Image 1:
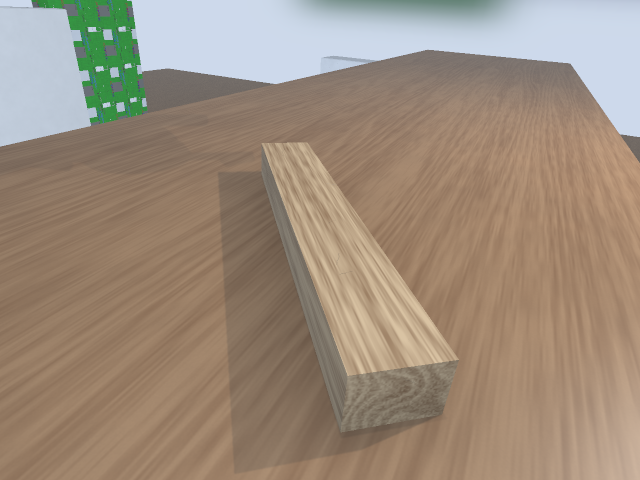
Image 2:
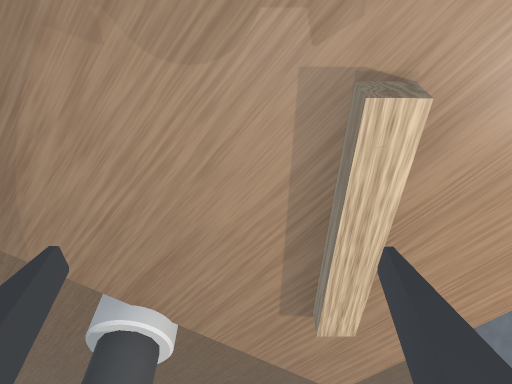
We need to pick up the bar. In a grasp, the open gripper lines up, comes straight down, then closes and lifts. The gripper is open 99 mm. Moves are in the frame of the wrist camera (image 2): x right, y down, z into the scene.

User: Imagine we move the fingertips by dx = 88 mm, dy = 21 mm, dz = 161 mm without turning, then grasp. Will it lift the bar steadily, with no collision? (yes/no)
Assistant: yes
